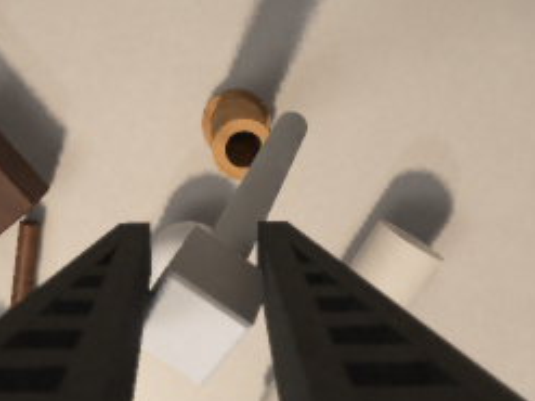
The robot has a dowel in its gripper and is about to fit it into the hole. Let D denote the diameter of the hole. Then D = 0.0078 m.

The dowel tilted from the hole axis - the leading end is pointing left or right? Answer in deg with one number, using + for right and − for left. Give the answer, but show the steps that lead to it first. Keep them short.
Leading end at (291, 127)
50 mm back along its center line: (229, 246)
If it were straight, that would be at (333, 181)
The difference has a component of 100.9 px left
At about 7.52 px/mm, that's 100.9 / 7.52 = 13.4 mm
Its rear end leans asin(13.4 / 50) = 16° that way, so its leading end points right
=> +16
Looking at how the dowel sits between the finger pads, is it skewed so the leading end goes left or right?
right
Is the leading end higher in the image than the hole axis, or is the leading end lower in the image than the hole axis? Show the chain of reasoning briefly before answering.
Leading end at (291, 127), hole at (244, 149)
Gap along the axis ≈ 10.5 mm
Pushed straight in, it lands at (285, 119)
Its miss has a component of 29.8 px up in the image
Scale that way ≈ 4.93 px/mm
Offset = 29.8 / 4.93 = 6.0 mm
=> higher
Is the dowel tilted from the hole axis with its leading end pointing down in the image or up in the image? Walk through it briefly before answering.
Leading end at (291, 127)
50 mm back along its center line: (229, 246)
If it were straight, that would be at (333, 181)
The difference has a component of 69.5 px down in the image
At about 7.32 px/mm, that's 69.5 / 7.32 = 9.5 mm
Its rear end leans asin(9.5 / 50) = 11° that way, so its leading end points up in the image
=> up
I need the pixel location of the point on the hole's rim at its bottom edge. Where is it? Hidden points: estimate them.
(243, 168)
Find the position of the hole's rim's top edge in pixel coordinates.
(244, 130)
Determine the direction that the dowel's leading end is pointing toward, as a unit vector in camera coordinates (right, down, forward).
[0.25, -0.48, 0.84]
